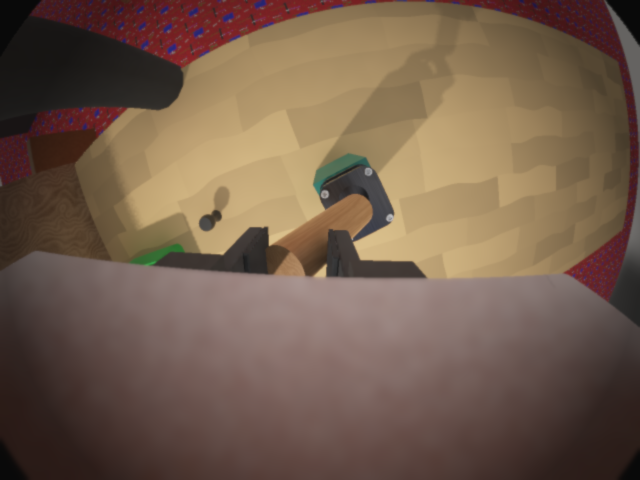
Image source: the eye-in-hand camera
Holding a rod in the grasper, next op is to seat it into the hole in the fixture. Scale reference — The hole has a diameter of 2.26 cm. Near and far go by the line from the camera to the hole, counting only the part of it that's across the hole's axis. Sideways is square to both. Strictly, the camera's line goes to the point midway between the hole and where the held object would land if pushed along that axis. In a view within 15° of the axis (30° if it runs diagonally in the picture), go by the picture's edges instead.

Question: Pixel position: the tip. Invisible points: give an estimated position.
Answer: (356, 210)
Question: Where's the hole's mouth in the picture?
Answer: (354, 200)
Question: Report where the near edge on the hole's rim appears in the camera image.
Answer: (346, 187)
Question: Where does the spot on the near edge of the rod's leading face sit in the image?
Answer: (350, 194)
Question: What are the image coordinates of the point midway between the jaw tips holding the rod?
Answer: (297, 253)
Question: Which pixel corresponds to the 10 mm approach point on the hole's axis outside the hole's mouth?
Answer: (356, 203)
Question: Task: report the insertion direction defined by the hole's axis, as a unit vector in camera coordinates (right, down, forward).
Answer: [-0.01, -0.41, 0.91]
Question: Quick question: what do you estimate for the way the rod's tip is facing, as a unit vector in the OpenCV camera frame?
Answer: [0.50, -0.43, 0.75]
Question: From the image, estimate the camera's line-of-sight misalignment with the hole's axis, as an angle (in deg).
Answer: 15.1
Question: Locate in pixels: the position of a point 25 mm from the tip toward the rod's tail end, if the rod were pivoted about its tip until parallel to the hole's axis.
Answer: (363, 222)
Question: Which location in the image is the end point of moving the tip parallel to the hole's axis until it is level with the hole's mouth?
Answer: (352, 201)
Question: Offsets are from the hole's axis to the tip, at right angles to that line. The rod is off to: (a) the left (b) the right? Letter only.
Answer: a
